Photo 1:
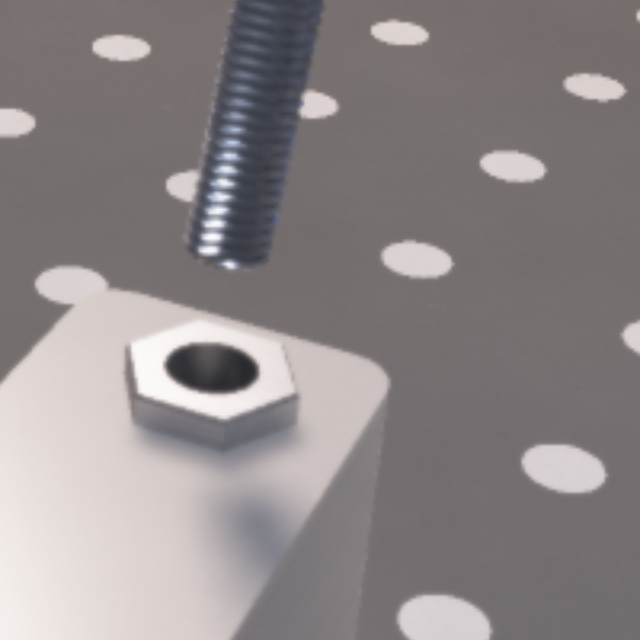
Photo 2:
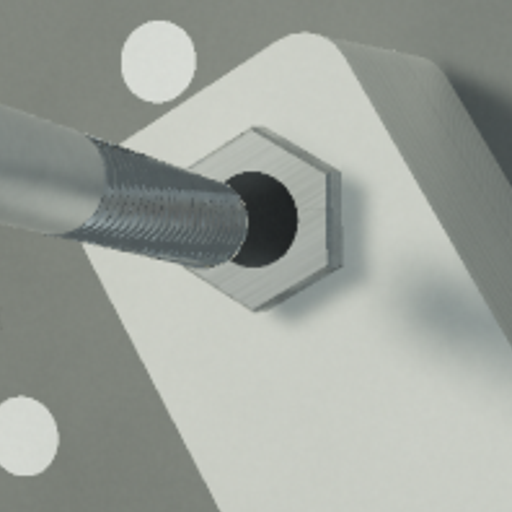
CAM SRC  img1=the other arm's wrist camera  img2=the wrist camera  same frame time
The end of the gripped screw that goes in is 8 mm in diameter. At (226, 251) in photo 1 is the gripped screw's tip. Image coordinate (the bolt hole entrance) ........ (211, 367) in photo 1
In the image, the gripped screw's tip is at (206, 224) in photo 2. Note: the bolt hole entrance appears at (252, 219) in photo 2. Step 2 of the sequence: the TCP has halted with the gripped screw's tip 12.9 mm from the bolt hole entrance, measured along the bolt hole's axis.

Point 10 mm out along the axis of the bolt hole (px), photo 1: (219, 275)
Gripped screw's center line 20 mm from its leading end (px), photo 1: (269, 45)
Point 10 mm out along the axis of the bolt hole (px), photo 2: (212, 222)
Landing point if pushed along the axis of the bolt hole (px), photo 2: (258, 220)
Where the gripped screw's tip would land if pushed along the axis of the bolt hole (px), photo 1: (215, 371)

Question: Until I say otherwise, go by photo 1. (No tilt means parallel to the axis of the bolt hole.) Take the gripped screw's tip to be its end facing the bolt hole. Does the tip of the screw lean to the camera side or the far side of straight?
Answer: It leans to the camera side, by 5°.

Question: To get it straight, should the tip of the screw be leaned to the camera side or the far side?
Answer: Lean it 5° to the far side.

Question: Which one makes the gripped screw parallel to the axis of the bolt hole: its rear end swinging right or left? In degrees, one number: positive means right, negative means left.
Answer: -6

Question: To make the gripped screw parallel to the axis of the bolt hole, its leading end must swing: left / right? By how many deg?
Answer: Right, 6°

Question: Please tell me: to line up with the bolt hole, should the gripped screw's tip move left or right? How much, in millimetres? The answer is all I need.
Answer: 0 mm
